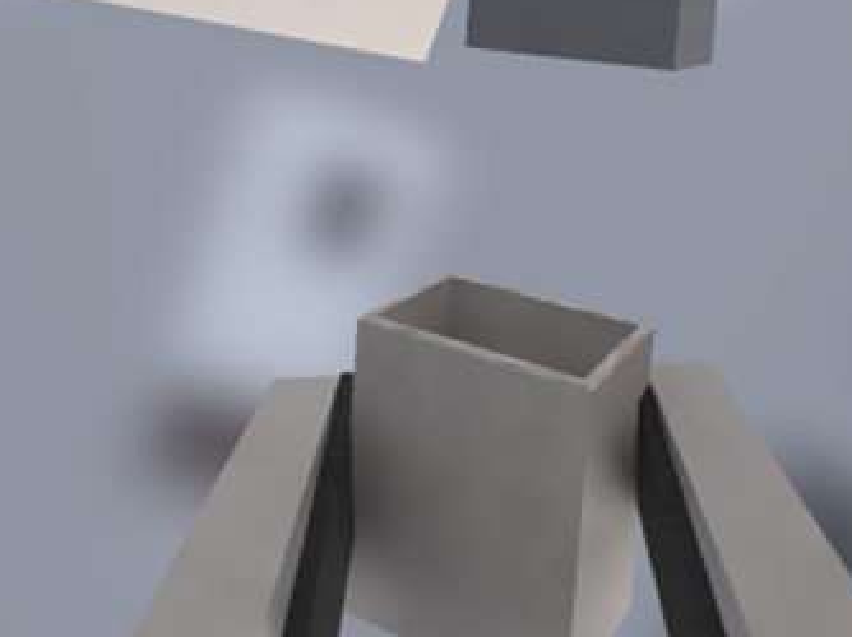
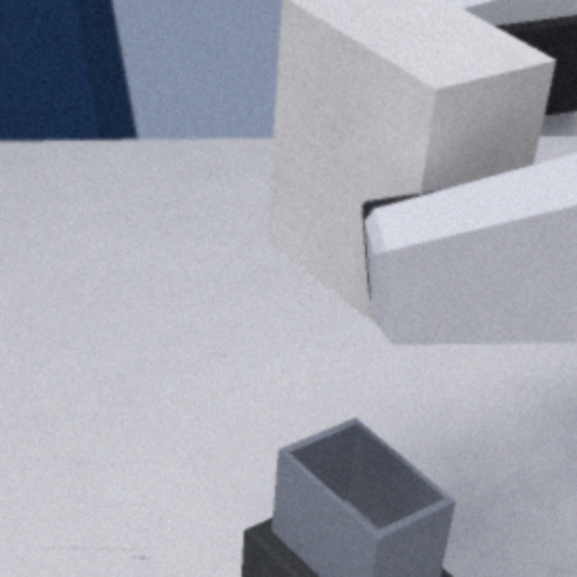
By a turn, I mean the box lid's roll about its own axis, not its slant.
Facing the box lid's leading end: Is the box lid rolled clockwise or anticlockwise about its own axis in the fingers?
clockwise
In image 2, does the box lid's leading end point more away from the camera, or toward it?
away
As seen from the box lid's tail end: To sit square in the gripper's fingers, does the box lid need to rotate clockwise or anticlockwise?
clockwise
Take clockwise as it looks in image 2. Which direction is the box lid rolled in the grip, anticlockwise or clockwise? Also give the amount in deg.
29° anticlockwise
